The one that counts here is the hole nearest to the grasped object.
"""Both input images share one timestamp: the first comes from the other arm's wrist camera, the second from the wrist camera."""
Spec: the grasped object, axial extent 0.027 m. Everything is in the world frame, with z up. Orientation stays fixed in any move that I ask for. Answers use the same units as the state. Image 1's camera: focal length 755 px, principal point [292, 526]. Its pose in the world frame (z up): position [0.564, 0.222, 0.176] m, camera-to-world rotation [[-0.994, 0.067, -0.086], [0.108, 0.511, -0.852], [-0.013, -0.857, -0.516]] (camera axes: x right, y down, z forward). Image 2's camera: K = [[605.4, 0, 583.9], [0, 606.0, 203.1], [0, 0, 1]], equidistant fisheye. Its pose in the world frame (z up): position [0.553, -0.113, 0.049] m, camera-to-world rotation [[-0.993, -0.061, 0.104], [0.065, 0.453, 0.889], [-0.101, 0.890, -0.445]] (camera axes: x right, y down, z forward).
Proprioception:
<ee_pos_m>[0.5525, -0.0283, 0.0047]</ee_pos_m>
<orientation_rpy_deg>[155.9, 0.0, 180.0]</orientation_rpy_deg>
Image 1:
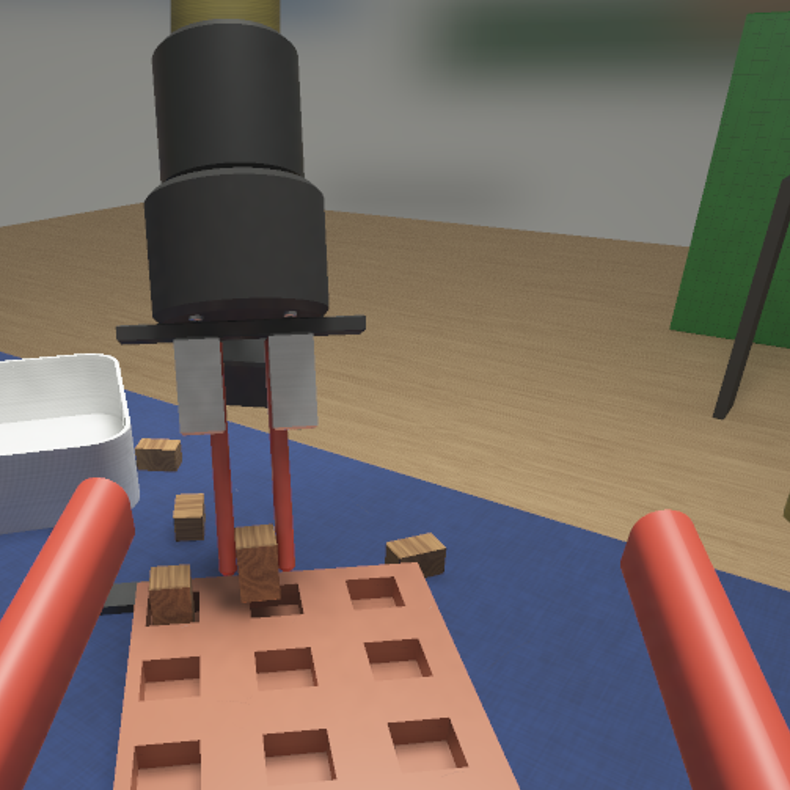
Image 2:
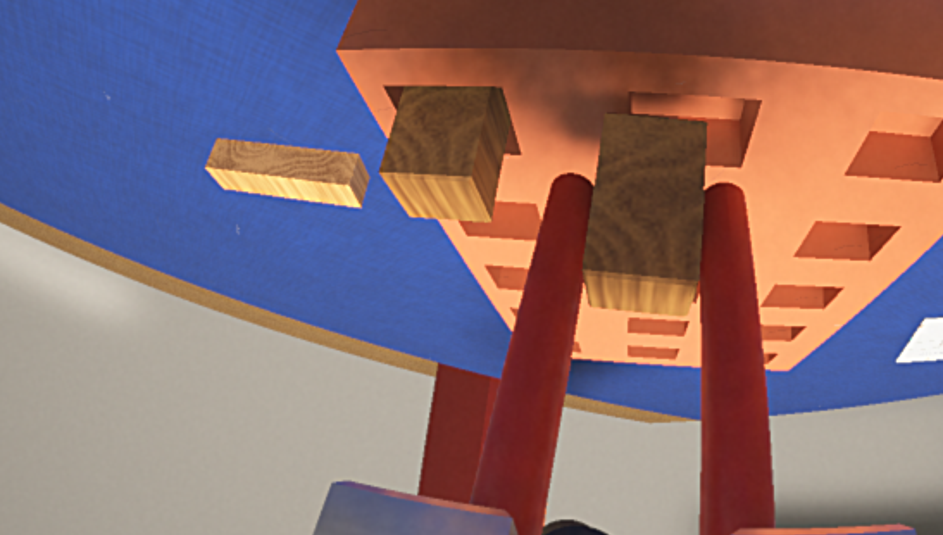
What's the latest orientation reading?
[155.9, 0.0, 180.0]
